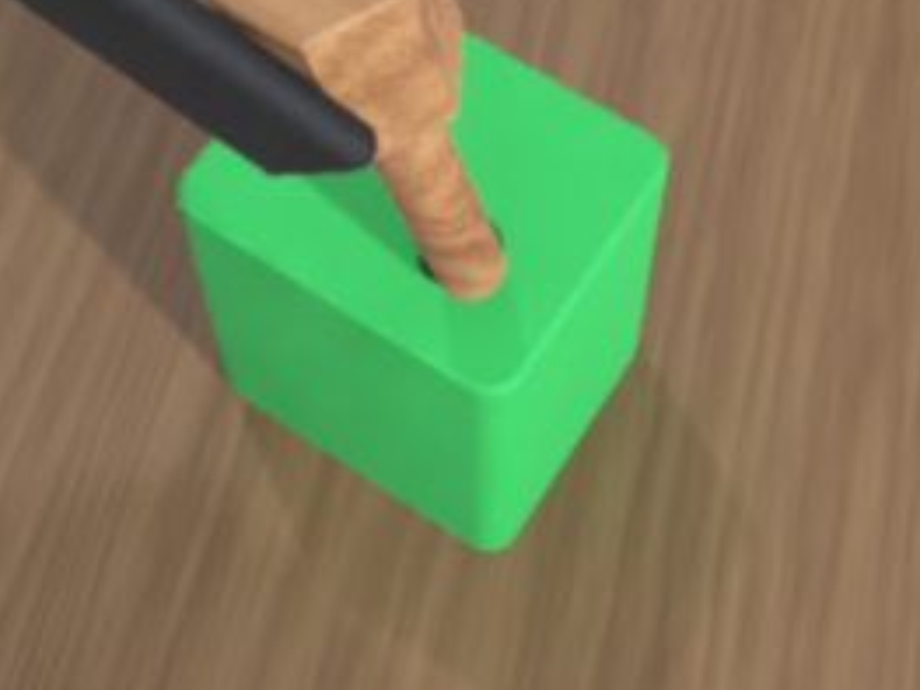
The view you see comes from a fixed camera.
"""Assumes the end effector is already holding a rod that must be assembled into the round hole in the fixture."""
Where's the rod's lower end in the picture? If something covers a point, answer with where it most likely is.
(470, 267)
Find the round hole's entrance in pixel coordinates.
(459, 248)
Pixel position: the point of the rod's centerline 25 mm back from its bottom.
(432, 190)
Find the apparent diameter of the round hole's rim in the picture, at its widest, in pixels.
89
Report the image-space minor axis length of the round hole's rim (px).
81
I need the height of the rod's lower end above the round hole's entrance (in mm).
3.6
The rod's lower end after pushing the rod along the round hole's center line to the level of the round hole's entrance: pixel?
(470, 279)
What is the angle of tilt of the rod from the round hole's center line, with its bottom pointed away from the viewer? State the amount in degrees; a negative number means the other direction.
+4.0
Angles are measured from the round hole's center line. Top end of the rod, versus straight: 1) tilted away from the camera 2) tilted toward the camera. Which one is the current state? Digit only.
2
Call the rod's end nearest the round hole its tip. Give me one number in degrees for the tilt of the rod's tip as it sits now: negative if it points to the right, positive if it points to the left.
-10.1°
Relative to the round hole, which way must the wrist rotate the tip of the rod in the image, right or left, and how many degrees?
Left, 10.1 degrees
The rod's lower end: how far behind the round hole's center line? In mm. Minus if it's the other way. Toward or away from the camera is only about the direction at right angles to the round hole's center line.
-4.5
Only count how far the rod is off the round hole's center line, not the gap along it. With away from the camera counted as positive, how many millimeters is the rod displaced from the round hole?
-4.5 mm
